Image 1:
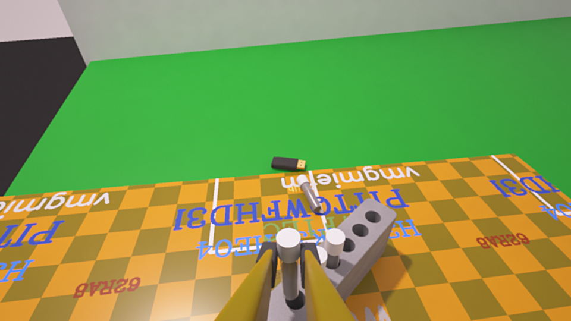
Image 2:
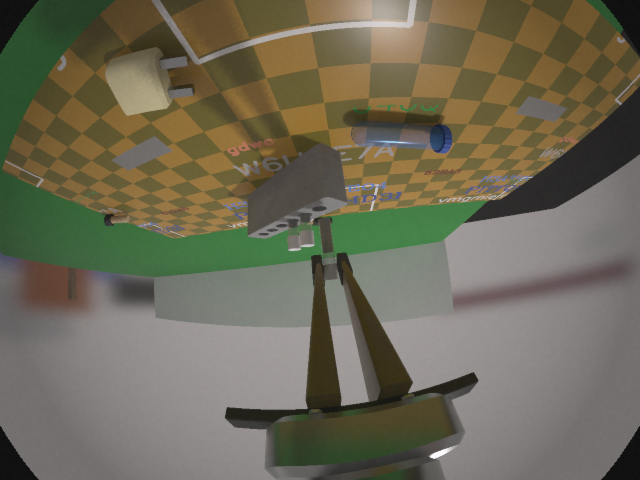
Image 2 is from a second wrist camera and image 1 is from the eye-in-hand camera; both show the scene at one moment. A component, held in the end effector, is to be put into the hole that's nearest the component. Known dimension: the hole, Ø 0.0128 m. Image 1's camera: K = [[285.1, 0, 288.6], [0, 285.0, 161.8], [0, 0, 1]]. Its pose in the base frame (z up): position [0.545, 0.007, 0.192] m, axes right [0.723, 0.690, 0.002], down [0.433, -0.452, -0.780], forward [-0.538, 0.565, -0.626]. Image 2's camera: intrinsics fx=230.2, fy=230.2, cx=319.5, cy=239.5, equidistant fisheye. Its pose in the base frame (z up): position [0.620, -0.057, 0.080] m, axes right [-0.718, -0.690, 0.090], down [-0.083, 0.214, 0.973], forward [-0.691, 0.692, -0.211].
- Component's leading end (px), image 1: (290, 292)
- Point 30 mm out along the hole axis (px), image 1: (296, 273)
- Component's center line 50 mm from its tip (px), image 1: (288, 237)
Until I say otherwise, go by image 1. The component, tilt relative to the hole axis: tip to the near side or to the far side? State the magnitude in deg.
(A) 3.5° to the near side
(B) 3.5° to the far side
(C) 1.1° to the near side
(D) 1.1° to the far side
A
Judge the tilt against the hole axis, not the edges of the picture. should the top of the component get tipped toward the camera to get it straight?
yes
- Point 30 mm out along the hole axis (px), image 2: (322, 243)
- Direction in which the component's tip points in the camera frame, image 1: [0.02, 0.82, 0.58]
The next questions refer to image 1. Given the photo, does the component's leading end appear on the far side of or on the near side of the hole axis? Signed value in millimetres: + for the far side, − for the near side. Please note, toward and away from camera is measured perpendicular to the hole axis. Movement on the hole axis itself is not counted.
-0.8
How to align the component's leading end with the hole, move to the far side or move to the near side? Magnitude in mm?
Far side, 0.8 mm
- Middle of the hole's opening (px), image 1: (295, 299)
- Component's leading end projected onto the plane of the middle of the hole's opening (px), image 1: (290, 300)
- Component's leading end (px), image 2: (324, 219)
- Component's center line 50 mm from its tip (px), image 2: (331, 279)
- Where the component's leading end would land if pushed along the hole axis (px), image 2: (323, 208)
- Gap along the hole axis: 9.5 mm
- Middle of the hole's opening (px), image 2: (319, 208)
